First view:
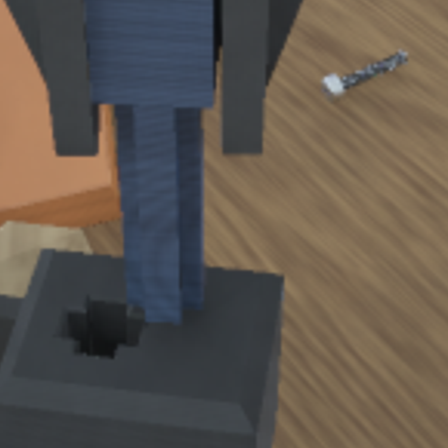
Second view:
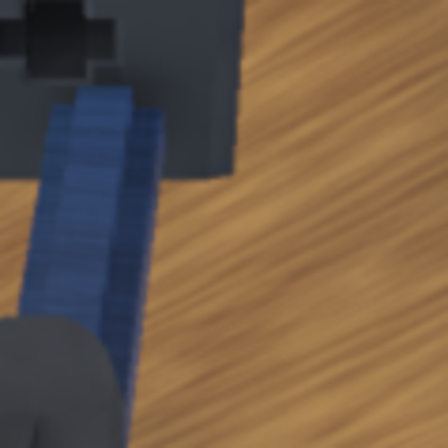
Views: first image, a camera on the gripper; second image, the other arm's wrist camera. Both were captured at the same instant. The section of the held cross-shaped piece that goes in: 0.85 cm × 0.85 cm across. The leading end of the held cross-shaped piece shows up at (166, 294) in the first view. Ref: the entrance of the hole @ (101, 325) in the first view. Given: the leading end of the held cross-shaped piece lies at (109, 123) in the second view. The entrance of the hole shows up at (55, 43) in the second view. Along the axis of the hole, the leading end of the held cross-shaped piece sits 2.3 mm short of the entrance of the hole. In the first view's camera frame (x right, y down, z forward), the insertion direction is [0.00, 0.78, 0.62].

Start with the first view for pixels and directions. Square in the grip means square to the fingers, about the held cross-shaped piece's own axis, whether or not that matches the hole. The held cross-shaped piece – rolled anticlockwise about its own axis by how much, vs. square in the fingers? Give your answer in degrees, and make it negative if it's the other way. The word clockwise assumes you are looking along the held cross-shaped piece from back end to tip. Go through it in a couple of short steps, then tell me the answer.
Across its tip, its midline runs from (129, 292) to (203, 296)
Square in the fingers, that would run from (129, 294) to (203, 293)
So it's rolled about 5° clockwise
So: -5

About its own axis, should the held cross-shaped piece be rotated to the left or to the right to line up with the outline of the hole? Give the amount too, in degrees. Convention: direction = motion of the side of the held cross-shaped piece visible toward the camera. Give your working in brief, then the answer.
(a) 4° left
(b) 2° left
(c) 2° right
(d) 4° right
Across its tip, its midline runs from (129, 292) to (203, 296)
Matched to the hole, that would run from (129, 290) to (203, 298)
So it's rolled about 4° to the right
So: a

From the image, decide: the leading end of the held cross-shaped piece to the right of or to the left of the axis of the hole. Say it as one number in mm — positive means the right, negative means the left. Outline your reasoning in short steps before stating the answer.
Tip at (166, 294), hole at (101, 325)
Gap along the axis ≈ 2.3 mm
Pushed straight in, it lands at (166, 308)
Its miss has a component of 65.3 px to the right
Scale that way ≈ 8.75 px/mm
Offset = 65.3 / 8.75 = 7.5 mm
So: 7.5

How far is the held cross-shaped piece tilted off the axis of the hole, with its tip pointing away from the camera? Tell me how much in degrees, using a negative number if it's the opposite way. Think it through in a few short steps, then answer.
If it were straight, the held cross-shaped piece would be seen about 47° from end-on
It's seen about 41° from end-on
Its back end leans 47 - 41 = 6° nearer to the camera, so its tip points further from the camera
So: 6

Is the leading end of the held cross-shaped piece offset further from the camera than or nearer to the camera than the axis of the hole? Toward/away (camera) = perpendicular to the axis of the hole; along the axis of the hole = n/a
further

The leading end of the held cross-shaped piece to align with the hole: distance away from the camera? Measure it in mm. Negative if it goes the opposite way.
-2.5
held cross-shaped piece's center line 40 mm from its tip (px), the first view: (156, 22)
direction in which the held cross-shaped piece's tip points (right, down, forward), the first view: [0.01, 0.71, 0.70]
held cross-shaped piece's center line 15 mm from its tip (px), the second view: (86, 280)
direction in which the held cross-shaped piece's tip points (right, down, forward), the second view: [0.10, -0.69, 0.72]
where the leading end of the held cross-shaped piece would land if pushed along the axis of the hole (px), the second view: (109, 100)

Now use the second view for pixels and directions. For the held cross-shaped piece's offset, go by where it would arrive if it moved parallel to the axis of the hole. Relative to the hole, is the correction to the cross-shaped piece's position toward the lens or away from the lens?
Toward the lens

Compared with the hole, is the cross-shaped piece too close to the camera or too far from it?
Too far
